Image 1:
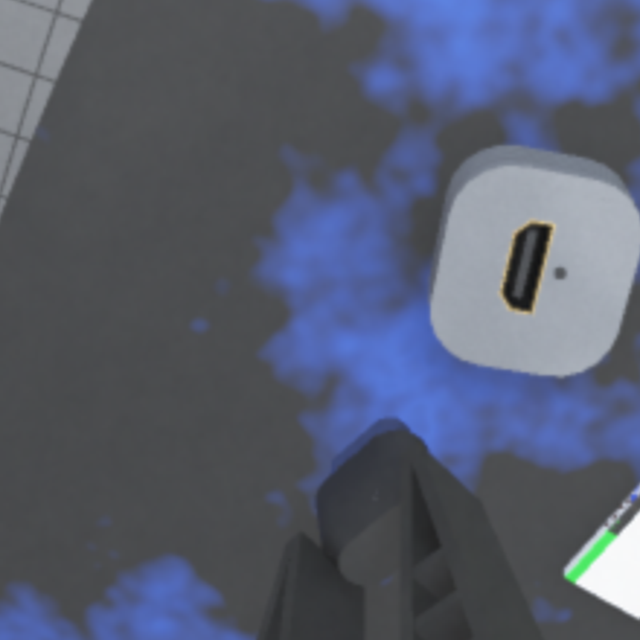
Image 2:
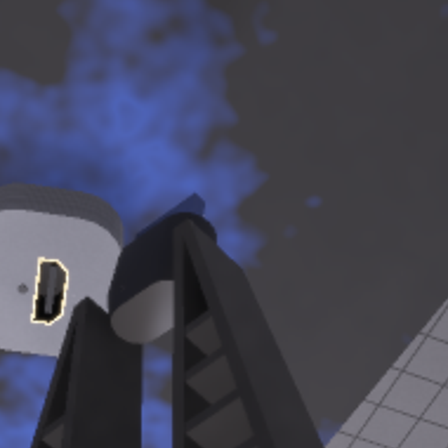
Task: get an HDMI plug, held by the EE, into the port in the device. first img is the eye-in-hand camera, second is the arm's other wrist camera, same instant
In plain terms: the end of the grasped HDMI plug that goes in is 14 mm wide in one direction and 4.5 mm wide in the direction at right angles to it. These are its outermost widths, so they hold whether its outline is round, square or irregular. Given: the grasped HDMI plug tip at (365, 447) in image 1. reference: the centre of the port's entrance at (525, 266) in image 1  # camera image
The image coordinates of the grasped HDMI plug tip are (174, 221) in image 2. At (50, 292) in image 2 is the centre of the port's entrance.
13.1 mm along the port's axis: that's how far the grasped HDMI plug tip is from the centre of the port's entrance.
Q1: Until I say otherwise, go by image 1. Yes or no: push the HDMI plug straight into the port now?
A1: No. Tilt the HDMI plug's tail end 8° to the left, pivoting on its tip. Roll it 38° anticlockwise, as seen from its tail end. Shift the HDMI plug 26.2 mm to the right and 22.1 mm nearer to the camera. Then push it straight in.
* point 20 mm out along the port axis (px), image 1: (538, 323)
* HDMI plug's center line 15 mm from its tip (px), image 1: (377, 499)
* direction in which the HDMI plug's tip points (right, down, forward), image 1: [-0.14, -0.56, 0.82]
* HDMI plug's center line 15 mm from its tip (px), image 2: (162, 270)
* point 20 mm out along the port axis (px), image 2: (41, 355)
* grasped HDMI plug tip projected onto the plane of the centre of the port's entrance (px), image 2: (173, 184)
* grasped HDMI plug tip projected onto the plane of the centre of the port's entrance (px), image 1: (367, 404)
